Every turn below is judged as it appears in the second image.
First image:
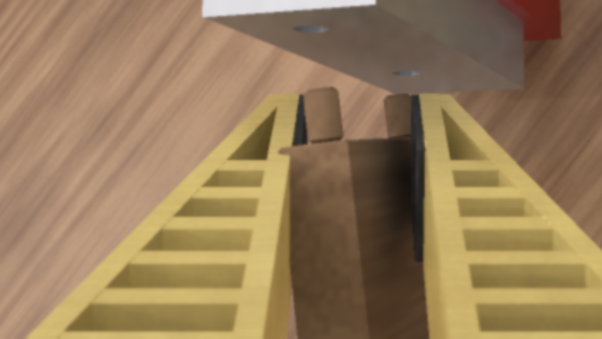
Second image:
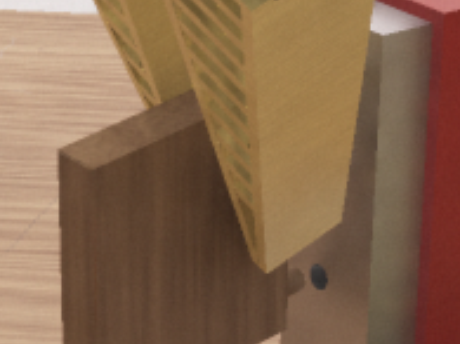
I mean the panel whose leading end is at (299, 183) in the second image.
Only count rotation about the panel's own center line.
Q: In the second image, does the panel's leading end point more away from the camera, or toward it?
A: away
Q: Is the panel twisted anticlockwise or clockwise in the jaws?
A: anticlockwise
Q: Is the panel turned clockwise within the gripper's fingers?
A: no
